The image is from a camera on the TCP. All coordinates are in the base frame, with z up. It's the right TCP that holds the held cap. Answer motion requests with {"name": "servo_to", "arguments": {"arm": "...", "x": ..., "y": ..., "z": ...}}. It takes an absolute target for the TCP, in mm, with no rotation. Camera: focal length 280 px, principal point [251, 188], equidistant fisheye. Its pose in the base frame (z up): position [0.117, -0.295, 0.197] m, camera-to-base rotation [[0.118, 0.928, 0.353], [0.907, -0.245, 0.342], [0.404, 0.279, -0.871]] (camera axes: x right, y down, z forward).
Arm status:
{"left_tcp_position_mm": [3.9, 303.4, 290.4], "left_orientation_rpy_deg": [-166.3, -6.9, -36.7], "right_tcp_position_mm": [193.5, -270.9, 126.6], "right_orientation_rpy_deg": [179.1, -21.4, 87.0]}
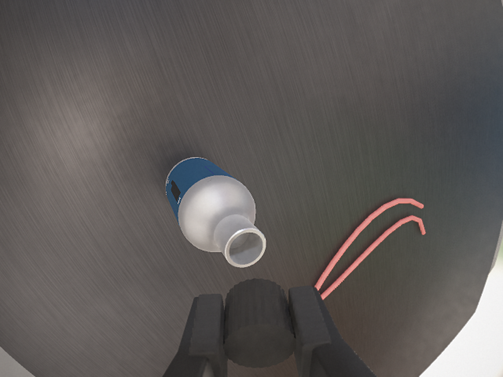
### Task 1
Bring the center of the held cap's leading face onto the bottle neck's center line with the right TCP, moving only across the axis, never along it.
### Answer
{"name": "servo_to", "arguments": {"arm": "right", "x": 182.7, "y": -264.2, "z": 126.6}}
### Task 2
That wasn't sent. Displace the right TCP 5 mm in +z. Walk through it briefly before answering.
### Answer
Now at [193.5, -270.9, 126.6]
Move by [0.0, 0.0, 5.0]
x: 193.5 + 0.0 = 193.5
y: -270.9 + 0.0 = -270.9
z: 126.6 + 5.0 = 131.6
Answer: {"name": "servo_to", "arguments": {"arm": "right", "x": 193.5, "y": -270.9, "z": 131.6}}
